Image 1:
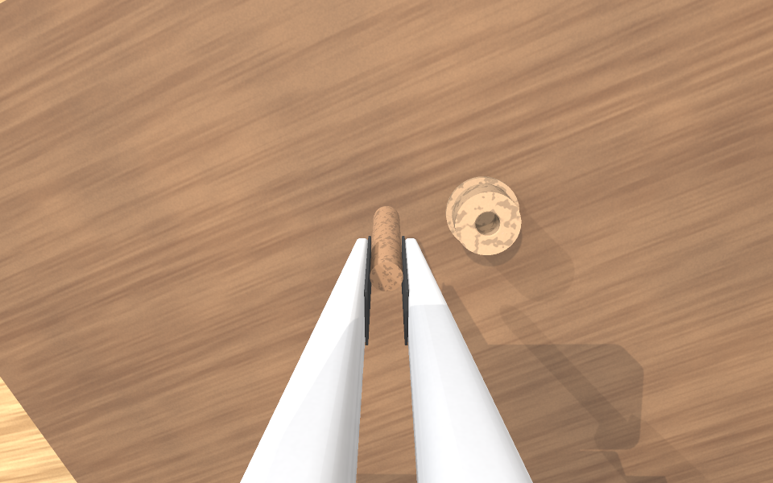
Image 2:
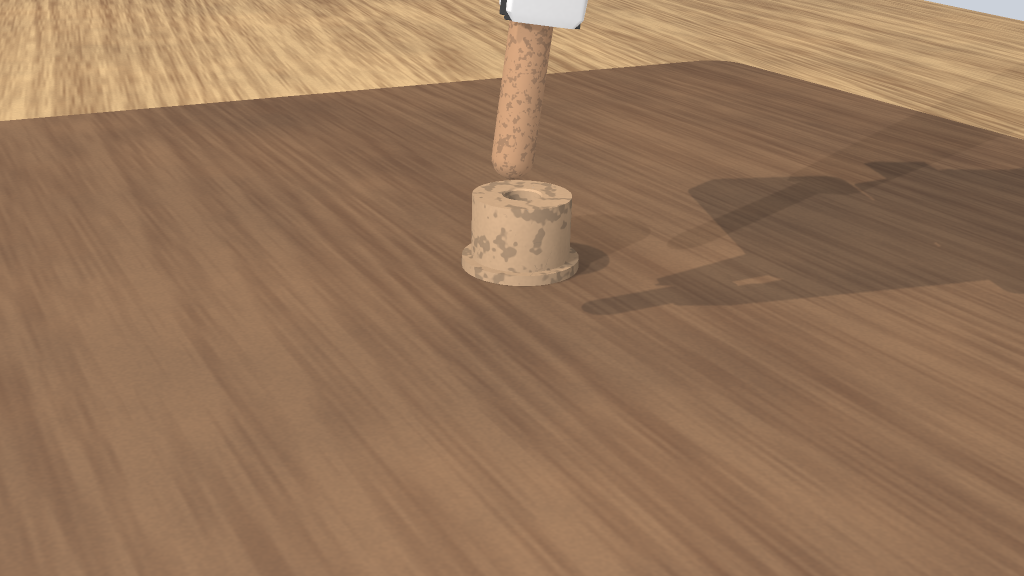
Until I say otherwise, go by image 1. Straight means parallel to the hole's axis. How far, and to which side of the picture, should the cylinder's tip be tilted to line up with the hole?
3° to the right
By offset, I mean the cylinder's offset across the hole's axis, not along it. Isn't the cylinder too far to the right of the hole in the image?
No
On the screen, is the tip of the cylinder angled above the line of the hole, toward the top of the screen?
Yes
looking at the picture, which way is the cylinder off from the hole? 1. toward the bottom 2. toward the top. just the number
2
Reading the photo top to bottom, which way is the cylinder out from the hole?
Toward the top
